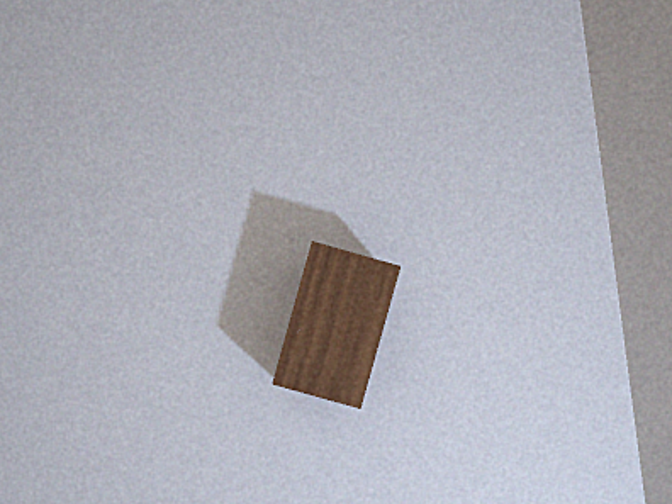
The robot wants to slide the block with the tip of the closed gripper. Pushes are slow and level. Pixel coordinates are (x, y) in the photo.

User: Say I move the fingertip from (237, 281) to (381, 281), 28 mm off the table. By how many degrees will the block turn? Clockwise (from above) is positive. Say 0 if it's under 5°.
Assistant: 48
